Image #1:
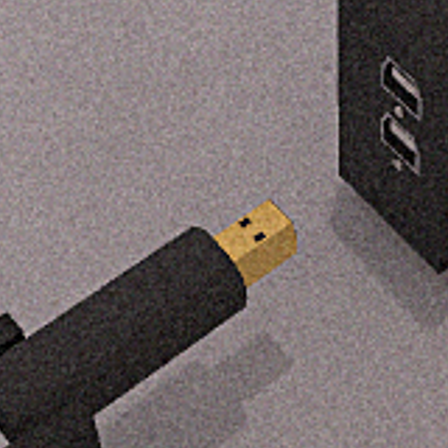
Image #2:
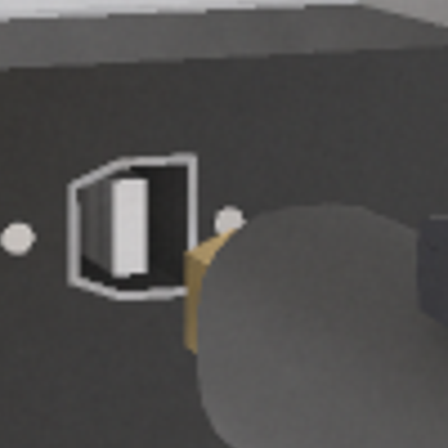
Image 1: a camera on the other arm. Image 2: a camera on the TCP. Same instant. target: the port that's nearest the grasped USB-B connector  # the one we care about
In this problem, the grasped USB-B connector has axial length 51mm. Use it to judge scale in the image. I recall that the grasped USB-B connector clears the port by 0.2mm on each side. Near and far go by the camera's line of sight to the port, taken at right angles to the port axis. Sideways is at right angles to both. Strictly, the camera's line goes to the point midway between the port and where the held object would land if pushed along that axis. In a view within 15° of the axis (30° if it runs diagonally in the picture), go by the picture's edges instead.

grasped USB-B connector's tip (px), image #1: (282, 222)
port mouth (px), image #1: (399, 140)
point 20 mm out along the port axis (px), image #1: (304, 206)
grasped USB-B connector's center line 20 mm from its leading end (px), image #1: (178, 294)
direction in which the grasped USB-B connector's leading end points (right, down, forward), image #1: [0.74, -0.47, 0.47]
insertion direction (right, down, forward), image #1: [0.74, -0.47, 0.47]
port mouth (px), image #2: (133, 228)
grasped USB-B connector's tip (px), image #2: (243, 293)
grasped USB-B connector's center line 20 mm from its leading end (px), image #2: (357, 360)
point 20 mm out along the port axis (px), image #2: (220, 280)
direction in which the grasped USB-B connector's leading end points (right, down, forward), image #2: [-0.37, 0.00, 0.93]
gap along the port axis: 24.5 mm
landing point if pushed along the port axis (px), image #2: (133, 228)
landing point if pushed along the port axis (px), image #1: (399, 140)
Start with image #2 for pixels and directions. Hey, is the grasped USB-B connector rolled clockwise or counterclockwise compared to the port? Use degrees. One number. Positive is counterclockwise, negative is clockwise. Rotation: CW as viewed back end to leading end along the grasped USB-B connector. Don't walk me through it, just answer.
0
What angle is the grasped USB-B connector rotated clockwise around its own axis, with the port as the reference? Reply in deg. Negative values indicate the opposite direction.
0
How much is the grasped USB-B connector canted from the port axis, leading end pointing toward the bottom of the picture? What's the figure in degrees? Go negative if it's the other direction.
0
